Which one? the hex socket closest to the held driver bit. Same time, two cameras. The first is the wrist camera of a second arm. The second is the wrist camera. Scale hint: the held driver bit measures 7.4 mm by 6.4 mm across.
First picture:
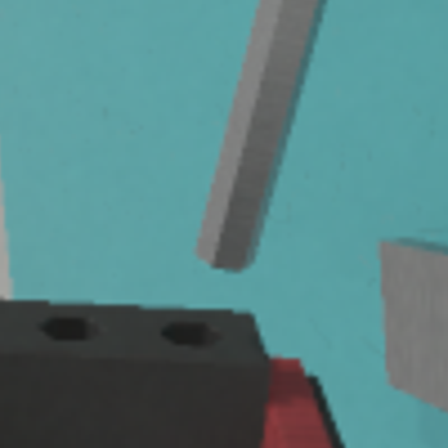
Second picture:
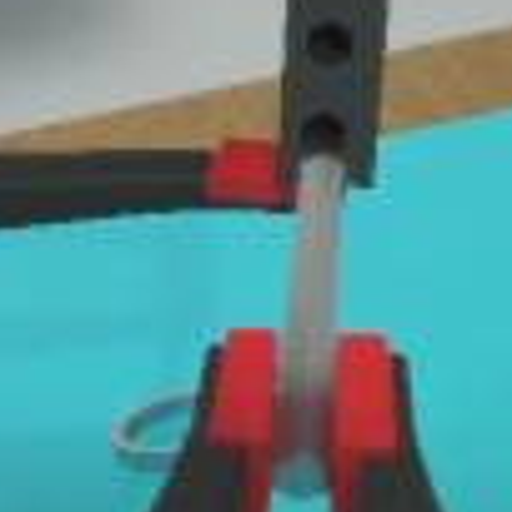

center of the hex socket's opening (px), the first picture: (191, 333)
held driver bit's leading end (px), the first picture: (223, 261)
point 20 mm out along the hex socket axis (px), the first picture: (205, 177)
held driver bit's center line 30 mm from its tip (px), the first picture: (289, 14)
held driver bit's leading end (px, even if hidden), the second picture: (322, 173)
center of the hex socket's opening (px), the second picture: (323, 135)
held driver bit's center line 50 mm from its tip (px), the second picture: (307, 372)
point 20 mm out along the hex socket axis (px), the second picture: (322, 178)
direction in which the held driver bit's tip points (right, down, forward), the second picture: [0.06, -0.50, 0.86]
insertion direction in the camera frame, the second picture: [0.04, -0.36, 0.93]
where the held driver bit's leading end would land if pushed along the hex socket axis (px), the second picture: (322, 153)
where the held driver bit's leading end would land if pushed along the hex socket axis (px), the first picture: (216, 334)

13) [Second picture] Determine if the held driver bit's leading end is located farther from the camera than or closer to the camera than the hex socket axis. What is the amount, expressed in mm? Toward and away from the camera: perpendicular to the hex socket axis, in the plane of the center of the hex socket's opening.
farther, 3 mm

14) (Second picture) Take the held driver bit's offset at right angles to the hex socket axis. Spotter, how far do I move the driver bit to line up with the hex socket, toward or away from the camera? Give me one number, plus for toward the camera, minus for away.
+3 mm

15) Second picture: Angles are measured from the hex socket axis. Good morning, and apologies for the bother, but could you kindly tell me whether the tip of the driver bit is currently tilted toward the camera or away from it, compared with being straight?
Toward

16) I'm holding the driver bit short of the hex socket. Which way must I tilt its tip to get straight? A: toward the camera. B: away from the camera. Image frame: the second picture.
B
